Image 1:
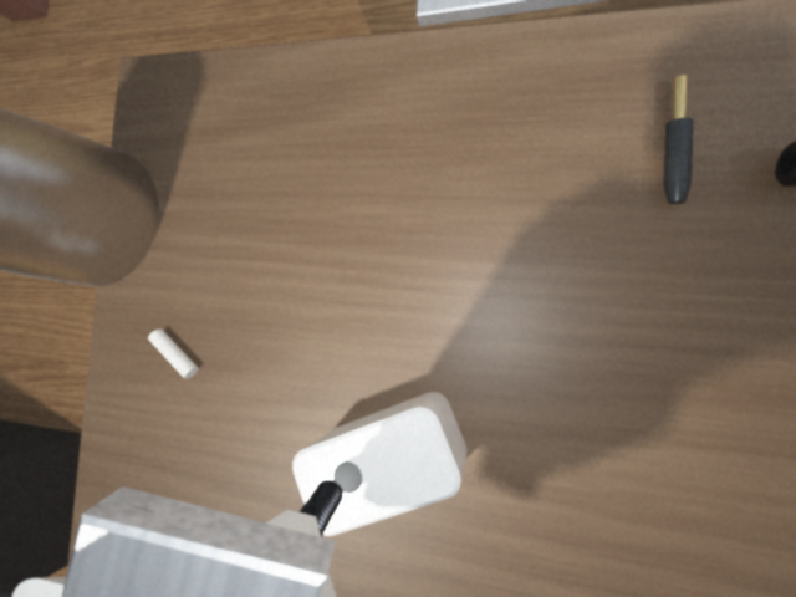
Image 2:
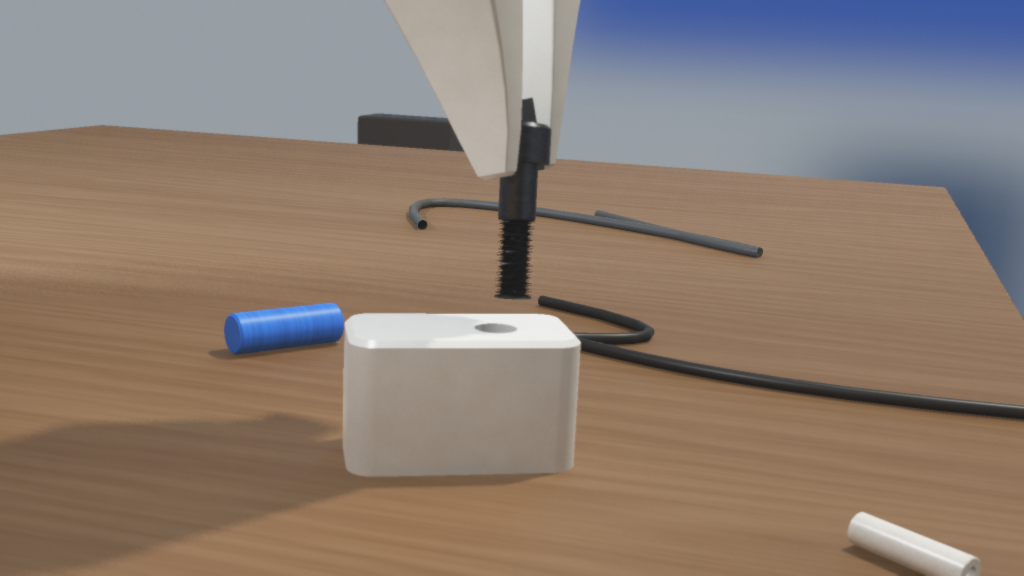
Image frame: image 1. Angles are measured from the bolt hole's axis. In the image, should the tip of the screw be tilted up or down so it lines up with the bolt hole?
down
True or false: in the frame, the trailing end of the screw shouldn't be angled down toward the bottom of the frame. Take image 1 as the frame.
True
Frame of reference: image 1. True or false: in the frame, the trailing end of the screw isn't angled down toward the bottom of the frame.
False
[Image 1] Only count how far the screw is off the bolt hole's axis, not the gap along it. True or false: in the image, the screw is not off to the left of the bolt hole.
False
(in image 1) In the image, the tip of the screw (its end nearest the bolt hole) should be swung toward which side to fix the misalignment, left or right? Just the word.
right
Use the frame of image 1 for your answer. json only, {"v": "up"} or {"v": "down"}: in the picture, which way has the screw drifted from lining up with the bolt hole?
{"v": "down"}
